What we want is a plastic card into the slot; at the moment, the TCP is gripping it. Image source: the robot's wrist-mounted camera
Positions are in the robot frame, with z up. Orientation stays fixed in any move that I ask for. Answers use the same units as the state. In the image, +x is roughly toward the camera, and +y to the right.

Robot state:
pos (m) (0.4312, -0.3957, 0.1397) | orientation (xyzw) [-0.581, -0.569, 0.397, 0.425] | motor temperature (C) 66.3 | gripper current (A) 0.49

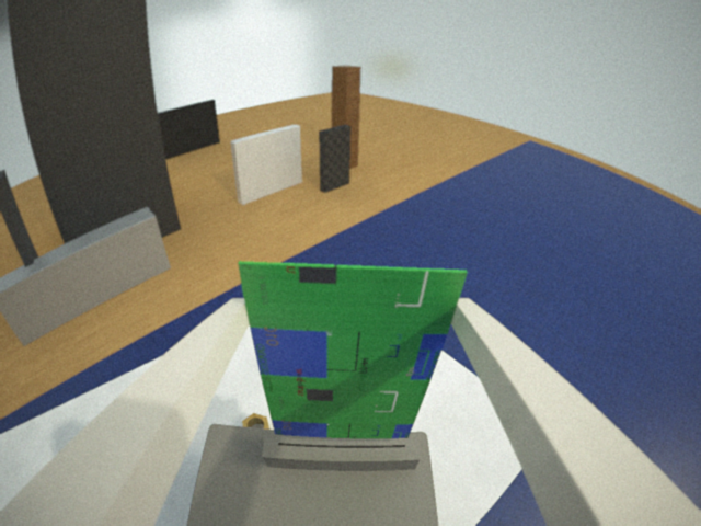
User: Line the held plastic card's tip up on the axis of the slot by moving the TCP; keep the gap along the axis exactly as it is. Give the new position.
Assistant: (0.4312, -0.3957, 0.1397)
